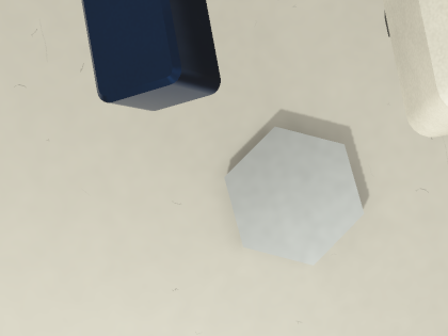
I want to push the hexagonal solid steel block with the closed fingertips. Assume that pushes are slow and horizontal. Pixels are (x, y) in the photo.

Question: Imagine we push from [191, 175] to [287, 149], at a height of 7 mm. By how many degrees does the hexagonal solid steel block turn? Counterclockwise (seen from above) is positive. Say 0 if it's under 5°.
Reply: -36
